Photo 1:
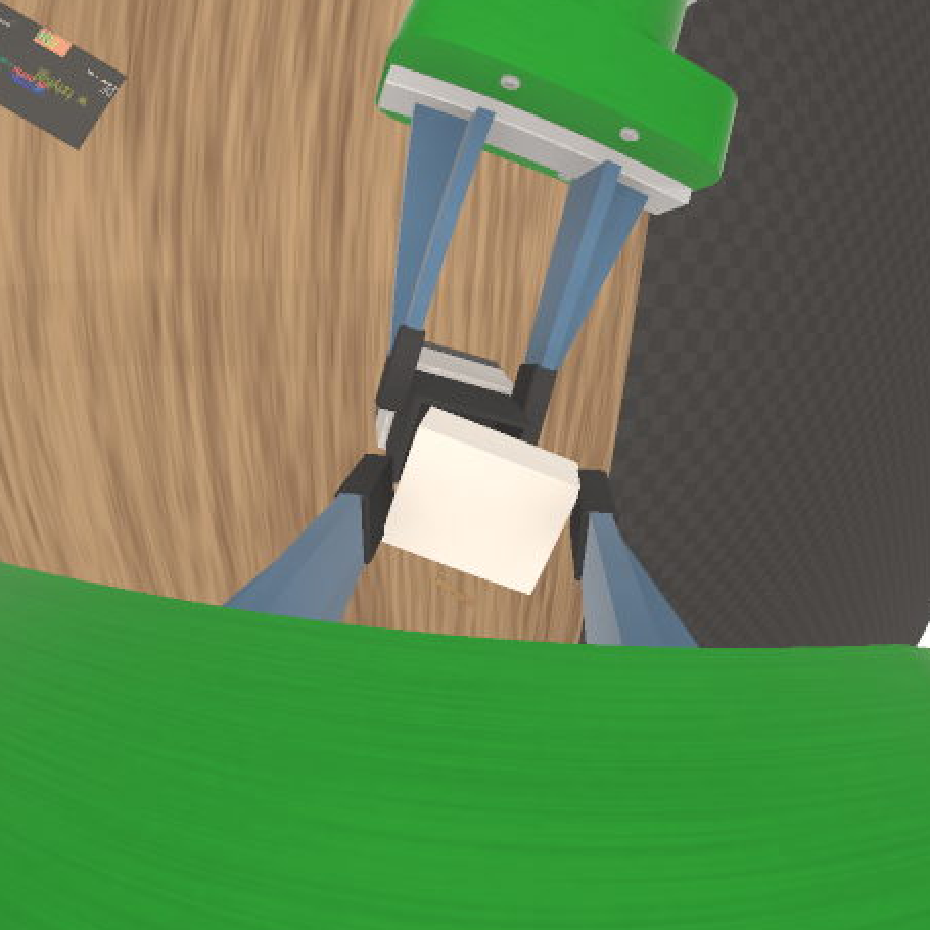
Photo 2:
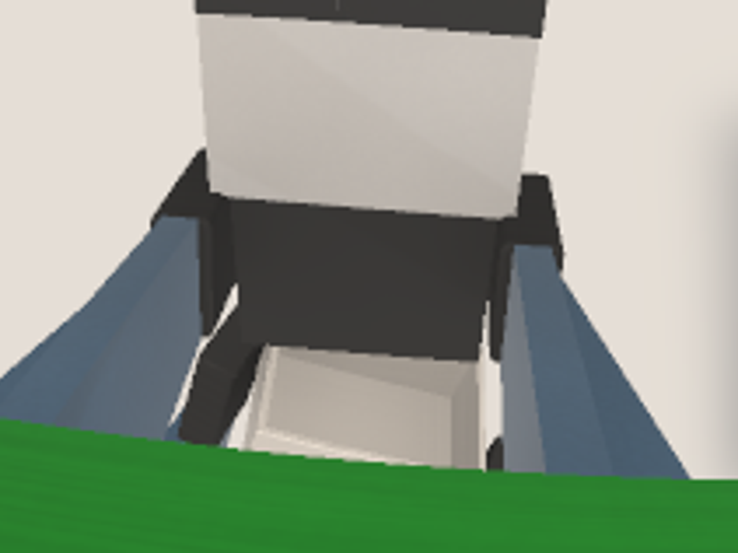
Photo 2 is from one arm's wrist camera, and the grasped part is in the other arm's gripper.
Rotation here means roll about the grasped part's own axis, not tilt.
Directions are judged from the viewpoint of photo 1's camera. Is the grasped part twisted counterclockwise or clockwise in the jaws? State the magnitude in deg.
18° clockwise
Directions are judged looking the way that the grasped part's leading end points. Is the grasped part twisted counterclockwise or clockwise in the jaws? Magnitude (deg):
18° clockwise
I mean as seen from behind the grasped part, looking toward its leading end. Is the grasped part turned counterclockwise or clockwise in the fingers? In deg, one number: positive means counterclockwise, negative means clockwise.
-18
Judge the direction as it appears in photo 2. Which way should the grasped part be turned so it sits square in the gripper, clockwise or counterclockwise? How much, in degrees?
18° clockwise
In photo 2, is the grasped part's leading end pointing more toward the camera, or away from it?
Toward
